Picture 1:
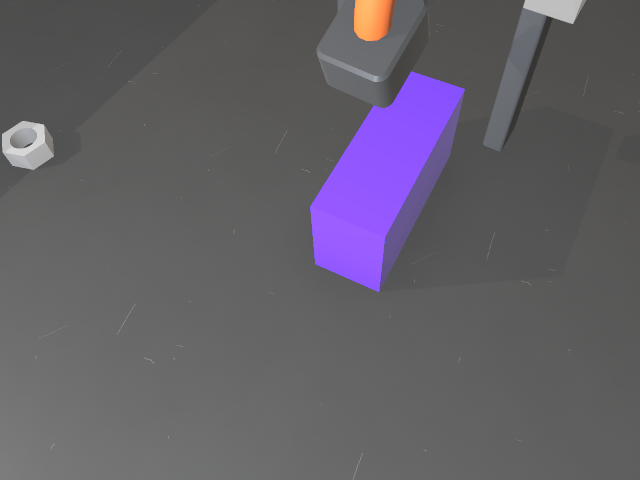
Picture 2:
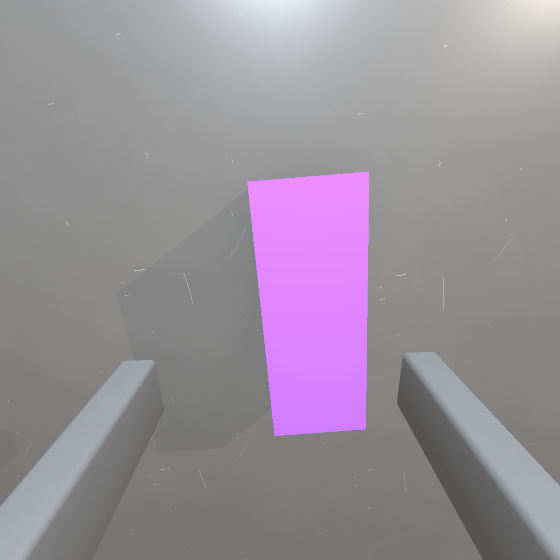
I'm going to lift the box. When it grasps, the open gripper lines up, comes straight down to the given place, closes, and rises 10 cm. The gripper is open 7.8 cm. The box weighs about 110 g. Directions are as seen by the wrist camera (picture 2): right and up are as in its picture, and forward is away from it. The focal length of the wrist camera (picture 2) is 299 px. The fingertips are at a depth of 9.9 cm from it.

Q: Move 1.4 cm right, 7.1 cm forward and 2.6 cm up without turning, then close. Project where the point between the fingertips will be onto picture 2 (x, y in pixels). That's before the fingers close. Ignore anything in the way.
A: (305, 292)

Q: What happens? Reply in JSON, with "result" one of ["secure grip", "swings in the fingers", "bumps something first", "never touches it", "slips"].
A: {"result": "secure grip"}
